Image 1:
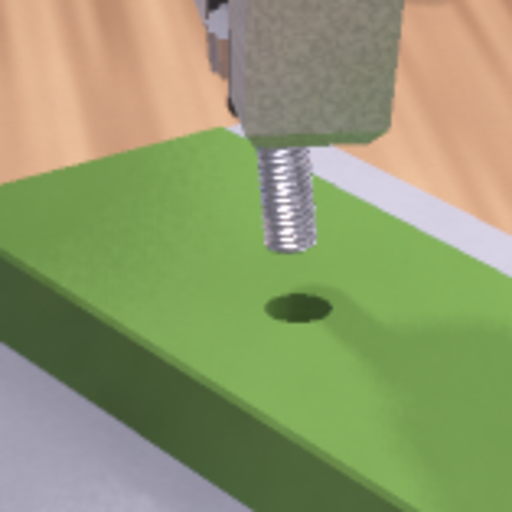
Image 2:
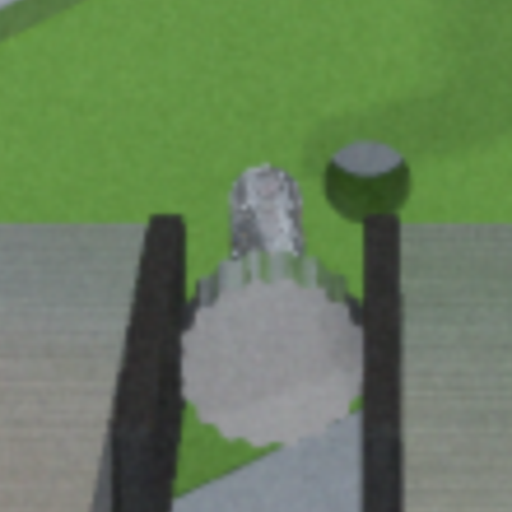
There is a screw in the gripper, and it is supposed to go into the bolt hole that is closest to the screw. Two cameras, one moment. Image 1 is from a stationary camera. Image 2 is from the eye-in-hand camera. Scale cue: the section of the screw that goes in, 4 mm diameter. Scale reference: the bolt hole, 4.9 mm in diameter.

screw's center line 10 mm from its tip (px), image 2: (269, 284)

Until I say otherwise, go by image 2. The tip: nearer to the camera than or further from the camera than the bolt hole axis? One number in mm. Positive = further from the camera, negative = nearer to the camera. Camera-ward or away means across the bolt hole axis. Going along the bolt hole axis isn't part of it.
0.0
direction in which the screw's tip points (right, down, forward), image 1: [0.05, 0.92, 0.39]

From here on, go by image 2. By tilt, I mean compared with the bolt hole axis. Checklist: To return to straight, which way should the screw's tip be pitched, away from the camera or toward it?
The tip should be pitched 5.4° away from the camera.

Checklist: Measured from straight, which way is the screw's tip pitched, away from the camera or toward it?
The tip is pitched 5.4° toward the camera.
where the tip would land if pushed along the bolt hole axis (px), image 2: (267, 177)
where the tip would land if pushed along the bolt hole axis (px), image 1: (290, 276)
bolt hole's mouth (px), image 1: (298, 308)
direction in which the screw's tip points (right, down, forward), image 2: [-0.05, -0.37, 0.93]

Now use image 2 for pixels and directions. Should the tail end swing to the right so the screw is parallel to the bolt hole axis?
no

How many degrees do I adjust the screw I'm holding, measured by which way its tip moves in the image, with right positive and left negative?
3.2°
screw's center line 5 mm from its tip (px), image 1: (285, 182)
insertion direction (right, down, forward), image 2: [0.00, -0.28, 0.96]
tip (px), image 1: (291, 242)
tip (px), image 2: (265, 196)
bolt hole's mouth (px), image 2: (367, 183)
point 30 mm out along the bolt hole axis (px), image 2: (364, 416)
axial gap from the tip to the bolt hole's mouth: 2.7 mm
